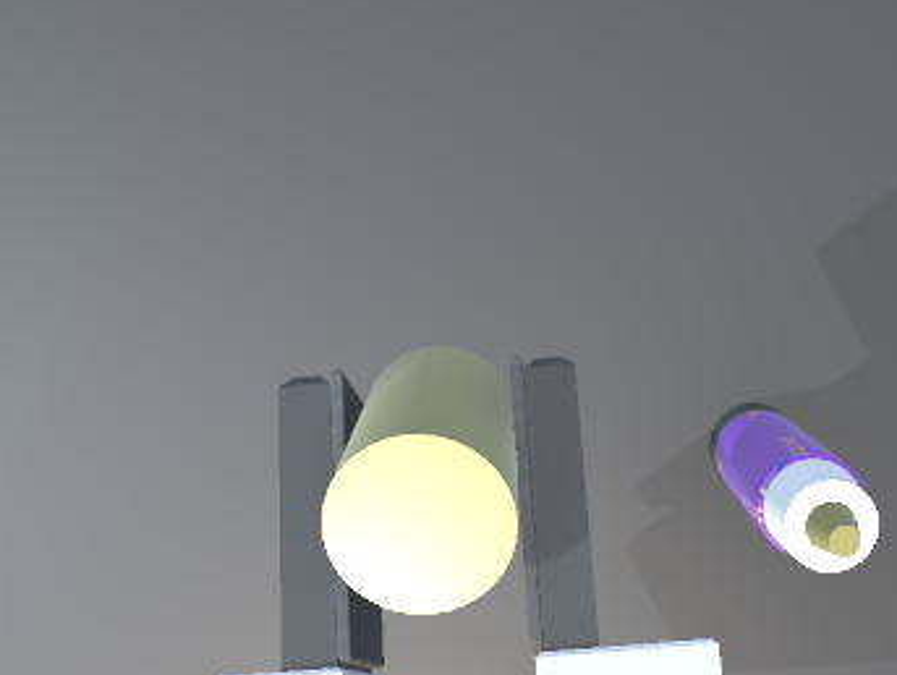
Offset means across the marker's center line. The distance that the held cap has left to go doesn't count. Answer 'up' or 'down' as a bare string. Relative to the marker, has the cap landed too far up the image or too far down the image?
up
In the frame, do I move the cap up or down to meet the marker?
down
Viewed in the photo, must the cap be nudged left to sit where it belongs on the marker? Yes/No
No
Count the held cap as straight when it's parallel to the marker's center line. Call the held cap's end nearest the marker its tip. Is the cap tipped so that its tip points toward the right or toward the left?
Its tip points toward the left.
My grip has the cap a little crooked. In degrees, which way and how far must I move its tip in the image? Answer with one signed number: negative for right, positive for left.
-2°
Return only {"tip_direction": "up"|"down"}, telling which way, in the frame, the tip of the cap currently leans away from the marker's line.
{"tip_direction": "up"}
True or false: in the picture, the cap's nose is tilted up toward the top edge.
True
